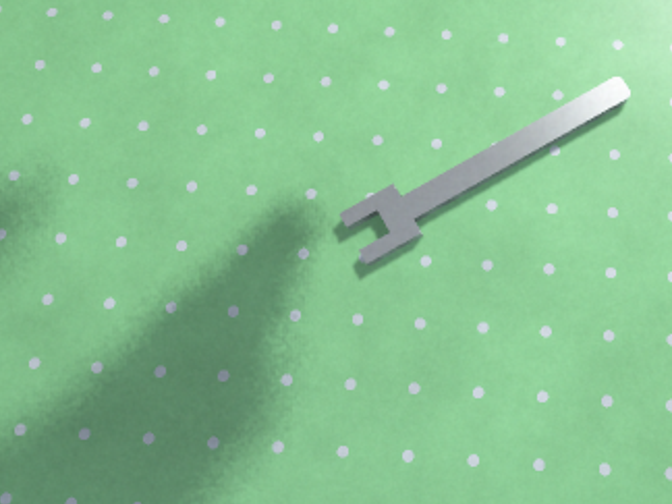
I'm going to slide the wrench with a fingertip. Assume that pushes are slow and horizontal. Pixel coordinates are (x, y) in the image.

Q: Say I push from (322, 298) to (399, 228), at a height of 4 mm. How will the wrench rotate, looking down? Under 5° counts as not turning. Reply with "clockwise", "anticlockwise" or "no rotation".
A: no rotation
